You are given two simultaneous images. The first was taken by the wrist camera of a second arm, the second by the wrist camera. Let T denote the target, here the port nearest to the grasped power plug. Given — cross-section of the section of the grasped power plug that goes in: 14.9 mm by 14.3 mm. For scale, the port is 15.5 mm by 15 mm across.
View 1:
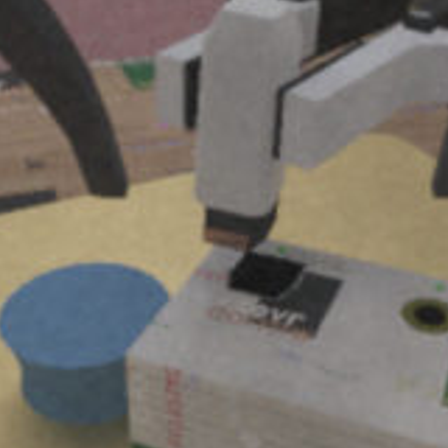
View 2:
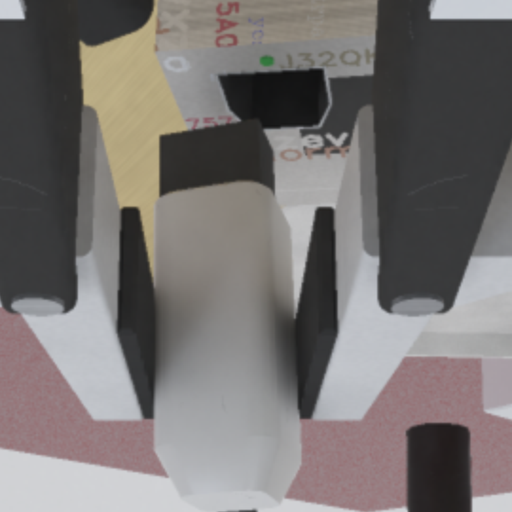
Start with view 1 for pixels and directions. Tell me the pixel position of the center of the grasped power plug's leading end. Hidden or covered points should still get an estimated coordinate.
(236, 230)
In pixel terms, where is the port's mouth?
(264, 275)
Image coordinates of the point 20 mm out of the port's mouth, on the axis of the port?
(267, 196)
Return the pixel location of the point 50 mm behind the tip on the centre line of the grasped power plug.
(256, 10)
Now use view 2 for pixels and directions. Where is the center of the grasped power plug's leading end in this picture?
(222, 152)
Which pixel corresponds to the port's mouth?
(277, 100)
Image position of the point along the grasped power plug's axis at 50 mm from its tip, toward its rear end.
(231, 494)
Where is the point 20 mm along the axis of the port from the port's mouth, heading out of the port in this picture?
(273, 226)
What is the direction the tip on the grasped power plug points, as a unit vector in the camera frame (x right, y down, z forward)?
[-0.02, -0.95, 0.30]
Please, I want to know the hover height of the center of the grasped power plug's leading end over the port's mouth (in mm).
8.7 mm
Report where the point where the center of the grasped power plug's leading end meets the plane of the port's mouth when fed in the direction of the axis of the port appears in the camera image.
(225, 98)
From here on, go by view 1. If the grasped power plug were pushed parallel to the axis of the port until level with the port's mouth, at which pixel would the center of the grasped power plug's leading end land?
(235, 263)
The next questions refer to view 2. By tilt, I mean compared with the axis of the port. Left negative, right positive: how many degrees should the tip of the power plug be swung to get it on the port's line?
4°
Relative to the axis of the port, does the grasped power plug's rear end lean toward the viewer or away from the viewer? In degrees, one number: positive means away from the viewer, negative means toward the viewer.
-1
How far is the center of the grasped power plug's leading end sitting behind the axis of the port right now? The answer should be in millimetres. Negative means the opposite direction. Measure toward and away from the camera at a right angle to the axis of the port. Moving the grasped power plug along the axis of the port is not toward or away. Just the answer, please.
-0.2
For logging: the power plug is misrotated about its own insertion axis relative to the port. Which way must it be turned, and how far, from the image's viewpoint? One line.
clockwise 5 degrees
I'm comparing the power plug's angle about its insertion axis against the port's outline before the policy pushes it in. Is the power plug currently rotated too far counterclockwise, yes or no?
Yes.
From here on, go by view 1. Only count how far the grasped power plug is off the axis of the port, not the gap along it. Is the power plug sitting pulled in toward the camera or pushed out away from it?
Pushed out away from the camera, 4.2 mm.
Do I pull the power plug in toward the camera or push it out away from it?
Pull it in toward the camera, 4.2 mm.
